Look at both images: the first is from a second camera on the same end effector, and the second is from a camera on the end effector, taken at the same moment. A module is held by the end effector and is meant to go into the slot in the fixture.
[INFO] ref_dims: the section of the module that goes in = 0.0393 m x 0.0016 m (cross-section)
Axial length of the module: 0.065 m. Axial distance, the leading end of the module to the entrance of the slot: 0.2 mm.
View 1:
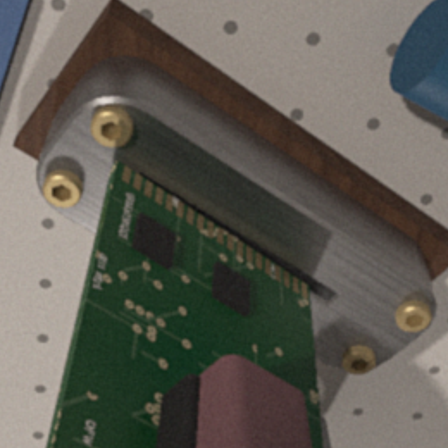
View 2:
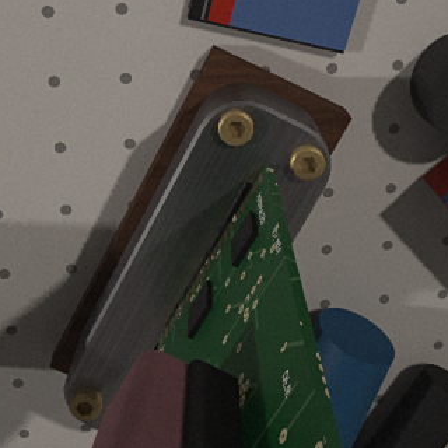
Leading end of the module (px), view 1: [215, 229]
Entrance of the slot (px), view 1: [240, 243]
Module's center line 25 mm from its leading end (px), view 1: [210, 341]
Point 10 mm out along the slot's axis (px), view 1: [239, 284]
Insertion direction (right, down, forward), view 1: [0.00, -0.61, 0.79]
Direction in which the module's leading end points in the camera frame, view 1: [0.00, -0.61, 0.79]
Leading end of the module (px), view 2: [214, 256]
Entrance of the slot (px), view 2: [202, 277]
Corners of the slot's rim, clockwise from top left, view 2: [247, 182], [259, 188], [159, 366], [147, 361]
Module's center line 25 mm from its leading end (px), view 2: [214, 348]
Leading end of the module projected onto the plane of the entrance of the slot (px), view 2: [214, 255]
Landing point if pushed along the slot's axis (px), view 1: [215, 228]
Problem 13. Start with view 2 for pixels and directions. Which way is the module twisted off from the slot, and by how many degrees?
Clockwise, 2°
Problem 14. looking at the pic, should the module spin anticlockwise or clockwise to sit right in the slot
anticlockwise
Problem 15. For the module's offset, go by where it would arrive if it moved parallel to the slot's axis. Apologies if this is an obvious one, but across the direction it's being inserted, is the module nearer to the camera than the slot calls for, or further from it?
nearer
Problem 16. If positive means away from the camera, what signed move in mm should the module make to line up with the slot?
+4 mm
